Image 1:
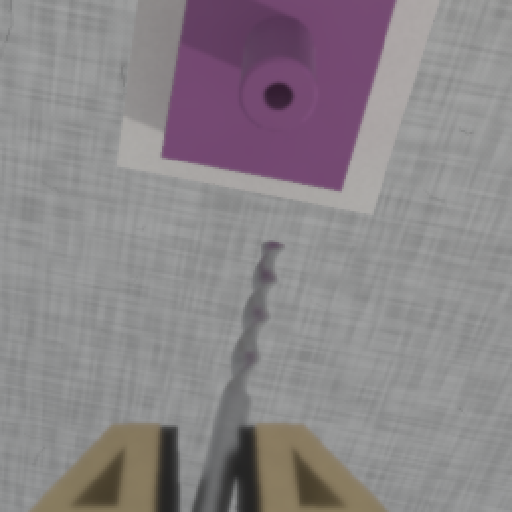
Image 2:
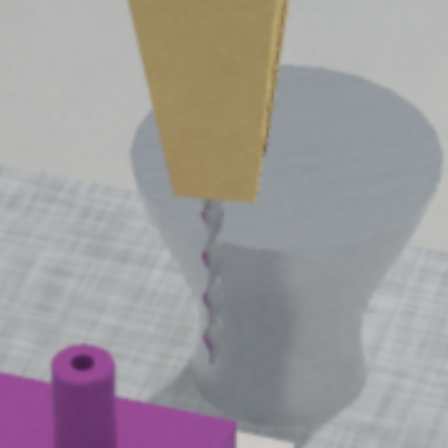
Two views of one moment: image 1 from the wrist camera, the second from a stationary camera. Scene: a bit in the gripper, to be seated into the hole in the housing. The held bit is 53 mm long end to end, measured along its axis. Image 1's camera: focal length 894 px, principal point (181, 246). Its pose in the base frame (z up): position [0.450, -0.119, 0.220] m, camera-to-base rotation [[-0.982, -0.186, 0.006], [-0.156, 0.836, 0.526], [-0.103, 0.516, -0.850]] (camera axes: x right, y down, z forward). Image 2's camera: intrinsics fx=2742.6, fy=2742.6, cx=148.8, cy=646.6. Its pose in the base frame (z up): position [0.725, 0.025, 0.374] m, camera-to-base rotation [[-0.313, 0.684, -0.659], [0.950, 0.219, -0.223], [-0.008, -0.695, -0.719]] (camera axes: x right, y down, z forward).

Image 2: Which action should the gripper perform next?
Swing the bit's back end 5.9° away from the camera, pivoting on its leading end. Shift the bit 19 mm left and 3 mm away from the camera. Then guide it straight in.
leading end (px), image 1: (273, 246)
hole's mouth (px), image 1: (278, 96)
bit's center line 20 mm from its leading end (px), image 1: (250, 341)
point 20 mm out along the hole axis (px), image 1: (275, 172)
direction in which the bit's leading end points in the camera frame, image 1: [0.21, -0.51, 0.84]
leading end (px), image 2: (213, 357)
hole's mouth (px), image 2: (82, 362)
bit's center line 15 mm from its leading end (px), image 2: (212, 280)
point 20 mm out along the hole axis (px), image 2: (79, 250)
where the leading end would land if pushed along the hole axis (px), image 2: (213, 373)
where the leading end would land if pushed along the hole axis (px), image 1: (273, 234)
